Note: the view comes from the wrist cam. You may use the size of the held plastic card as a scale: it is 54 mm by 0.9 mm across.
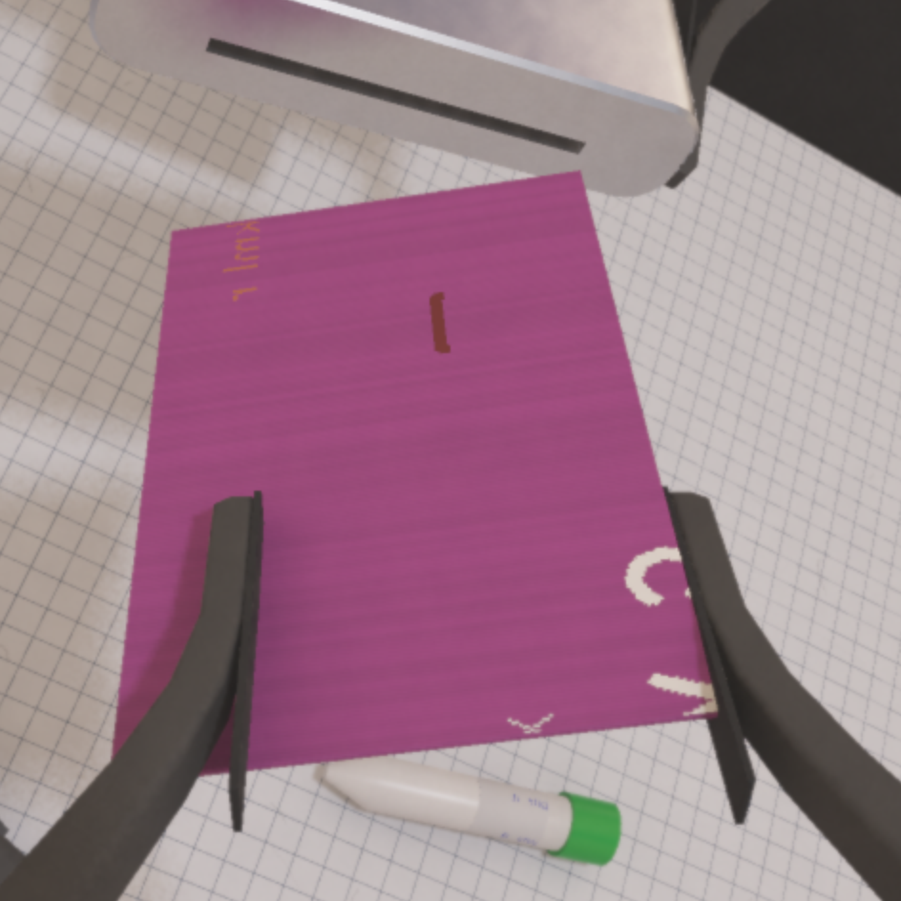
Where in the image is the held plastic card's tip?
(373, 202)

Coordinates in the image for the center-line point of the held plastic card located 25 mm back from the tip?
(381, 320)

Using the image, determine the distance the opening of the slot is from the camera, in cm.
19.5 cm

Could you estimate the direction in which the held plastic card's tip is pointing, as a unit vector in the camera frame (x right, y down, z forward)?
[-0.04, -0.74, 0.67]

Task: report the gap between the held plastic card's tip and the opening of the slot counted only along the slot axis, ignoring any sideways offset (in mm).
19

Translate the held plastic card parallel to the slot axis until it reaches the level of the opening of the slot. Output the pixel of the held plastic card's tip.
(369, 101)

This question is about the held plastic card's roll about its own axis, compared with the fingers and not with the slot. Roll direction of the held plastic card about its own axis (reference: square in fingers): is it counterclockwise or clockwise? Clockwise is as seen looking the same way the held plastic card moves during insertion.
counterclockwise

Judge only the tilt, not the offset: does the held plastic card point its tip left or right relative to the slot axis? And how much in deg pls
1 deg left

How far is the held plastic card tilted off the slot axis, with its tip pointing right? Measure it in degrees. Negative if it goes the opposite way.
-1

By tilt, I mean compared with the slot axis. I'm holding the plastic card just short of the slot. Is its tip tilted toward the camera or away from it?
Away from the camera.

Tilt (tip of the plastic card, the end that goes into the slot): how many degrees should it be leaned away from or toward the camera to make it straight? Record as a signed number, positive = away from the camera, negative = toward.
-13°

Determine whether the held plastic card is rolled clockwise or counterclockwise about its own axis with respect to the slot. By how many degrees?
29 deg counterclockwise

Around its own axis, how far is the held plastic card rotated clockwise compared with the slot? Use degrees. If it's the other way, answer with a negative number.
-29

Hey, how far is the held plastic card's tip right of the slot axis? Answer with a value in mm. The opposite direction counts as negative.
-5

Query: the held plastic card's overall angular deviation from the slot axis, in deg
13
